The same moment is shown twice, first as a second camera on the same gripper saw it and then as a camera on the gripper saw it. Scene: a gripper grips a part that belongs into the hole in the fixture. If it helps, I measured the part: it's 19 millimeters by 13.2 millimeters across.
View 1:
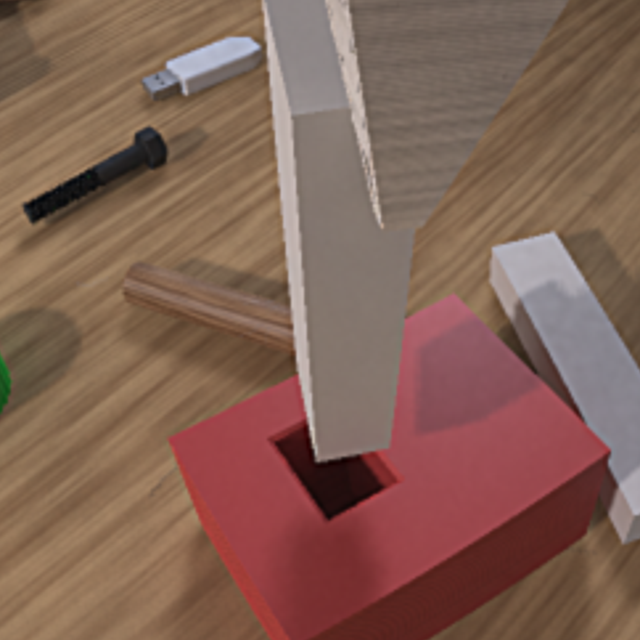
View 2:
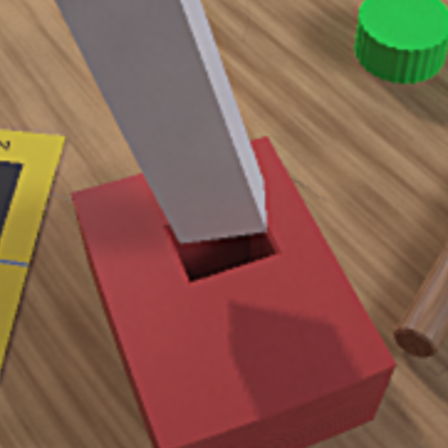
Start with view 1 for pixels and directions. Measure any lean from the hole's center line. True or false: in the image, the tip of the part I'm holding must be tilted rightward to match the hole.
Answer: True

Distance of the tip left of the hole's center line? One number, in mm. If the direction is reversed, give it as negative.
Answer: -2.7

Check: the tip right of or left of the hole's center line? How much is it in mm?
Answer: 2.7 mm right

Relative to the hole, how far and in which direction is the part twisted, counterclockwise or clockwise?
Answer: It's twisted 20° clockwise.

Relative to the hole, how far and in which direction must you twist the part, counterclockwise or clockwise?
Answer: Twist it 20° counterclockwise.

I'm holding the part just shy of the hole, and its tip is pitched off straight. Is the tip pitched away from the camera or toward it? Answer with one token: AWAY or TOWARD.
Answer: AWAY

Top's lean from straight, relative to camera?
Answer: 13° toward the camera.
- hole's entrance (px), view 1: [334, 459]
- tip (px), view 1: [342, 407]
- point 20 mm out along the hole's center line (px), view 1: [325, 397]
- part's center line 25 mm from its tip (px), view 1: [342, 342]
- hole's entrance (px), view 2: [221, 240]
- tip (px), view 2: [222, 212]
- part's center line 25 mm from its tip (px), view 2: [193, 145]
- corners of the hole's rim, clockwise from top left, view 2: [167, 228], [251, 201], [277, 252], [189, 281]
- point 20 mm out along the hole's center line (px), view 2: [221, 191]
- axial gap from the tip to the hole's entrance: 15.8 mm
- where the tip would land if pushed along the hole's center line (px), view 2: [222, 250]
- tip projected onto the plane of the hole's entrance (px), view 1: [348, 455]
